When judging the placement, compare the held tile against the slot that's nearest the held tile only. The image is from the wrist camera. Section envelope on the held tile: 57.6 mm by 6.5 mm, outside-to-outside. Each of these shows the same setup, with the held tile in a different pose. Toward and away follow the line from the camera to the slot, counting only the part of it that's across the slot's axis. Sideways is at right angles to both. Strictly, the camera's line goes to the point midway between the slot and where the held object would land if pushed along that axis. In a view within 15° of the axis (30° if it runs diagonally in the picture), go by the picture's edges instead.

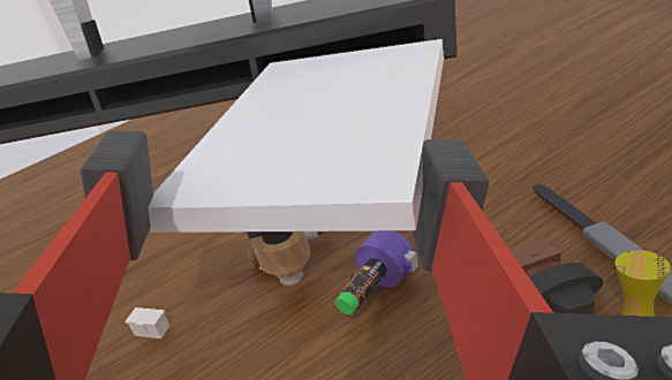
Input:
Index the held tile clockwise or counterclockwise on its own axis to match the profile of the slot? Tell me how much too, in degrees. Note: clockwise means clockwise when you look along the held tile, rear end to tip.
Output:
clockwise, 1.6°

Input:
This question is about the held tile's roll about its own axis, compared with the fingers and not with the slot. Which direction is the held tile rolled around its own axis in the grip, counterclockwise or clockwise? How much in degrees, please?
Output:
counterclockwise, 14.9°
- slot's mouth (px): (339, 52)

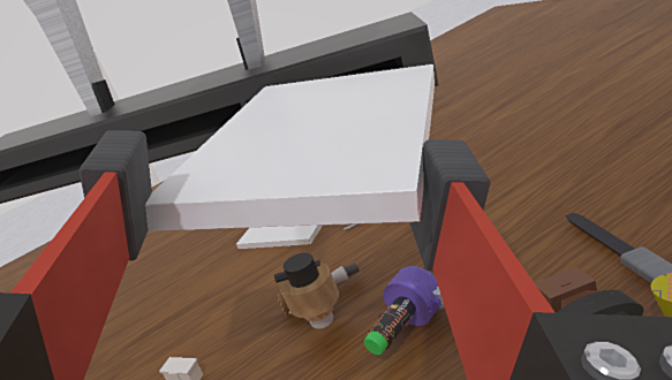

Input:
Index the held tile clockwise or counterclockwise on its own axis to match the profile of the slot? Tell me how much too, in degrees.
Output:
counterclockwise, 5.7°

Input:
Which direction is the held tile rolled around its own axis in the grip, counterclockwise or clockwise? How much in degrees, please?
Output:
counterclockwise, 13.1°

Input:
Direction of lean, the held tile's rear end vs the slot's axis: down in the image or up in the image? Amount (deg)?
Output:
down, 2.4°

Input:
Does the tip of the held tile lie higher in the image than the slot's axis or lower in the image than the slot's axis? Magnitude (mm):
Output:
higher, 5.9 mm
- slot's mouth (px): (324, 90)
